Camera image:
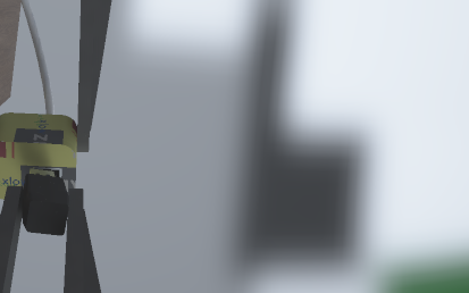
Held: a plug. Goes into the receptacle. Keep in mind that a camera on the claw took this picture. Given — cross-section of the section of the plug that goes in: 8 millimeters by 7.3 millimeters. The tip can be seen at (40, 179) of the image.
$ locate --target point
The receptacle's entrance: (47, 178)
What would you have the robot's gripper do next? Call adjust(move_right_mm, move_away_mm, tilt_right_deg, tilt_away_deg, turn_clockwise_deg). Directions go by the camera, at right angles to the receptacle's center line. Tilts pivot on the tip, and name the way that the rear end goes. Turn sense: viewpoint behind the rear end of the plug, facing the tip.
adjust(2.3, 0.9, -5, 20, -8)

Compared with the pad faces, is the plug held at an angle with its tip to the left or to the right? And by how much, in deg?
7° left

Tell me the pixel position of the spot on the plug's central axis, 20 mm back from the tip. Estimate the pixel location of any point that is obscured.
(43, 199)

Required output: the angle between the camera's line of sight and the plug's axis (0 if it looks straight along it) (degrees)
18

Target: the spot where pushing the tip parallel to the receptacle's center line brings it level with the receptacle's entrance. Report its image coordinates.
(40, 175)

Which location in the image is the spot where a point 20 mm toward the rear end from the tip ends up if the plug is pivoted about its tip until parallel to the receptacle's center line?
(35, 217)
